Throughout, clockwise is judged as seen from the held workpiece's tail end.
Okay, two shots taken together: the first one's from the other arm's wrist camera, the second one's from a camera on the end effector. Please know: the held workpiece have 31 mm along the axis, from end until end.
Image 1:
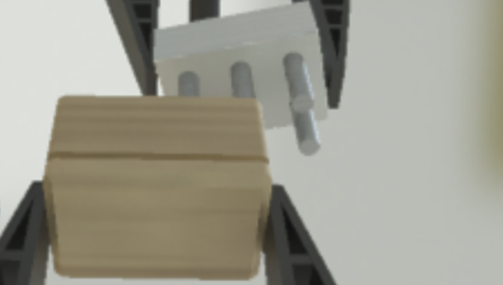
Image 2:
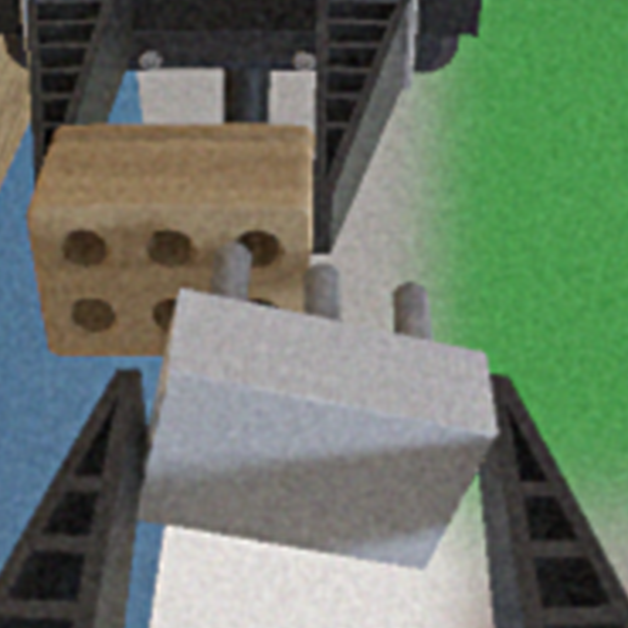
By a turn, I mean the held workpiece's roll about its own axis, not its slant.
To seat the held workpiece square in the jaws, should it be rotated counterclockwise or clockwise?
counterclockwise
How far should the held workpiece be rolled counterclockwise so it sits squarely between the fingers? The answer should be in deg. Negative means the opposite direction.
14
